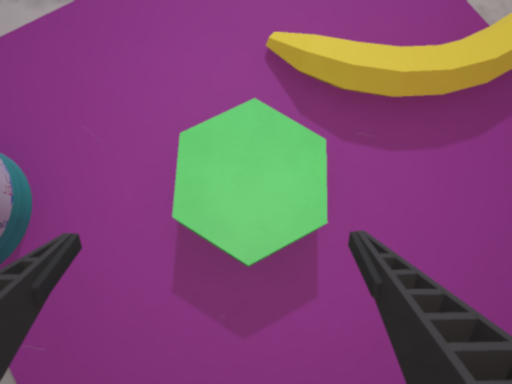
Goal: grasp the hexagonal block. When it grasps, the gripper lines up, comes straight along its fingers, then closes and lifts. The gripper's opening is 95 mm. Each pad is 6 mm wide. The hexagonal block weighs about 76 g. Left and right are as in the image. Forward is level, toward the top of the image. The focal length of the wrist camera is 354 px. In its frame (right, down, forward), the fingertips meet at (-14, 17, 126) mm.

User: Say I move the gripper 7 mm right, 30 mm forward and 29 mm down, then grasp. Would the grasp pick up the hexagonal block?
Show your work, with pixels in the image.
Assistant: Open fingertips: (133, 180) and (341, 179)
Their height above the table: 16 mm
Way in: clear.
The fingers overlap it by 10 mm from their tips.
Width at the pads: 65 mm
Once gripped, the pads press on it head-on.
Weight: about 76 g
Center of mass: (251, 183)
The pads can hold that.
Answer: Yes.

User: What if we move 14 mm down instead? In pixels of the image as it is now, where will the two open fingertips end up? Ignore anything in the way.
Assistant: (97, 243) and (338, 240)

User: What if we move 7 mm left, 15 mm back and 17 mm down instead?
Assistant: (78, 283) and (322, 280)
